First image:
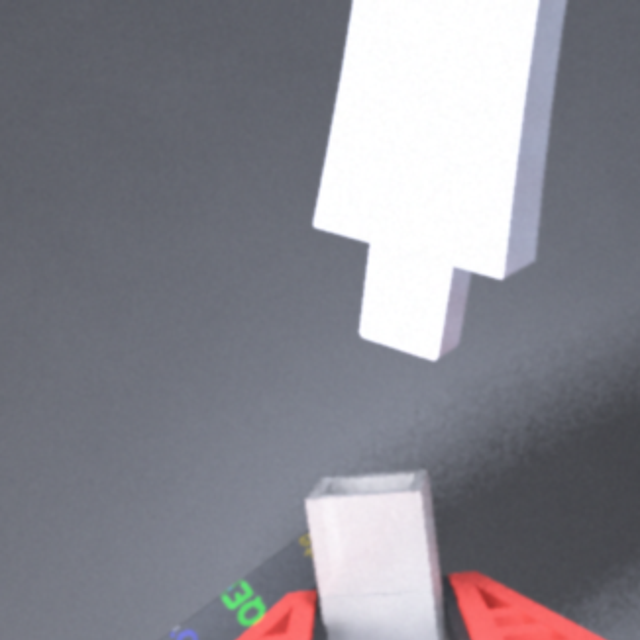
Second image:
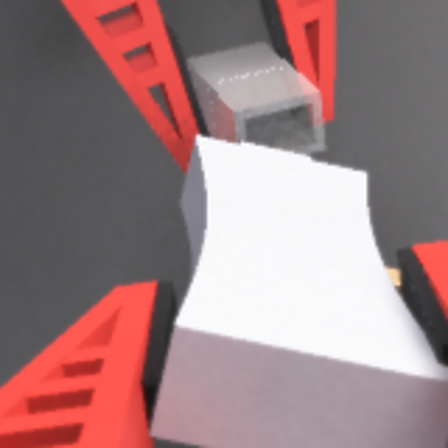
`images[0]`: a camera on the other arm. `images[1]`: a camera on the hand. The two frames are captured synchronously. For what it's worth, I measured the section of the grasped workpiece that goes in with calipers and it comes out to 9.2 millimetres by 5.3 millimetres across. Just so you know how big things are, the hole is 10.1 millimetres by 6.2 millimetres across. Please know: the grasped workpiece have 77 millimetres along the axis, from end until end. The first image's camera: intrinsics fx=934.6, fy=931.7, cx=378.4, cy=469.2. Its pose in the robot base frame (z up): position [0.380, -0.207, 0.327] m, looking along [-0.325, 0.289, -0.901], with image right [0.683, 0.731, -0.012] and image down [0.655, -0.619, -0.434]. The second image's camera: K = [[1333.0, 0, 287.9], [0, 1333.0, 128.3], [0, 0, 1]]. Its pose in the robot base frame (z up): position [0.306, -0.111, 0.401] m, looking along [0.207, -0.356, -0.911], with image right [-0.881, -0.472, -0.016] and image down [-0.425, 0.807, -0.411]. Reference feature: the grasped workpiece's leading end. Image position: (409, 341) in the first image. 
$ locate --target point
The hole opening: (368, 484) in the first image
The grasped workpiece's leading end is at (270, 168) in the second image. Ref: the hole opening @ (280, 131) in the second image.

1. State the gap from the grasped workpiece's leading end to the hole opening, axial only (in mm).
16.3
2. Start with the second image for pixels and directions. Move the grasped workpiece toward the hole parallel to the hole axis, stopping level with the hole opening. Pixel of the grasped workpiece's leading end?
(231, 123)
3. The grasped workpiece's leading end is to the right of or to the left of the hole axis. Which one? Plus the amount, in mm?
7.2 mm left
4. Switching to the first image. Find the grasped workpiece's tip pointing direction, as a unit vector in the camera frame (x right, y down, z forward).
[-0.12, 0.87, 0.49]
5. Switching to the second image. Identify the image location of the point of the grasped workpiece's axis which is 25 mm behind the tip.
(277, 219)
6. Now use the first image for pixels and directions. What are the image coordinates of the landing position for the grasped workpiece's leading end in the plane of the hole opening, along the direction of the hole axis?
(425, 486)
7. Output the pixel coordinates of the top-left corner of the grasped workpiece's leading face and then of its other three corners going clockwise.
(362, 336), (385, 324), (455, 347), (434, 360)
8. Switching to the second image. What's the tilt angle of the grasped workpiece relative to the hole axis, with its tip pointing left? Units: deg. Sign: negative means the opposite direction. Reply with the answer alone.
-17.1
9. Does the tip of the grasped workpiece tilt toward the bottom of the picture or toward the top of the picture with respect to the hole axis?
down
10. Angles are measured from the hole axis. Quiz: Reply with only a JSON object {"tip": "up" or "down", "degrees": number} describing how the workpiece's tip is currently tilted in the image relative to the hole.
{"tip": "down", "degrees": 10.8}
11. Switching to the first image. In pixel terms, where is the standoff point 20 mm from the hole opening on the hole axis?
(345, 311)
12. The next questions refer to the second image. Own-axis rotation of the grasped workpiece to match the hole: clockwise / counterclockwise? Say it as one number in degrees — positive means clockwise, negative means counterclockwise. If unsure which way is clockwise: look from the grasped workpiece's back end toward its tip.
-21.4
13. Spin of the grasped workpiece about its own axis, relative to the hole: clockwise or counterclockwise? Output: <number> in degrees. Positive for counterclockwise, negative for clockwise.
-21.4
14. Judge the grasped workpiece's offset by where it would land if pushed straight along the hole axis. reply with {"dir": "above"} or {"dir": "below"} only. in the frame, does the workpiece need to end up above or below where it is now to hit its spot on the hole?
{"dir": "below"}
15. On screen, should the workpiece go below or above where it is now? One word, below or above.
below
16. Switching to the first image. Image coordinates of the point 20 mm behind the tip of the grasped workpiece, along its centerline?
(437, 149)
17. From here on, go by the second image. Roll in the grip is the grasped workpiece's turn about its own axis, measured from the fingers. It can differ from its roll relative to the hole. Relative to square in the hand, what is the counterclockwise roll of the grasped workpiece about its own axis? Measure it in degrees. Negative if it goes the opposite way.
-20.7
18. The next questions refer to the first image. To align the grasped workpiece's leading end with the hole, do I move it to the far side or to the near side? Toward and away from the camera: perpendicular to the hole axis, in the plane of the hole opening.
far side
